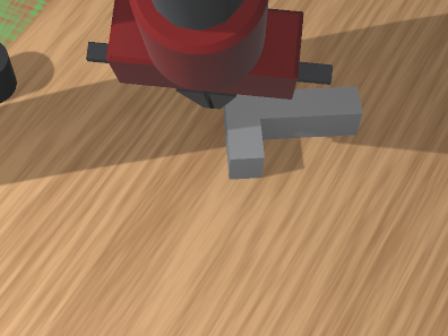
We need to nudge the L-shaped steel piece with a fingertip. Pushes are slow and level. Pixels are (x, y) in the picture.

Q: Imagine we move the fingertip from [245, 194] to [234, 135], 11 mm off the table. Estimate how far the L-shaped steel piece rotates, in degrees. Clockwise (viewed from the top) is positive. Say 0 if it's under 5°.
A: 26
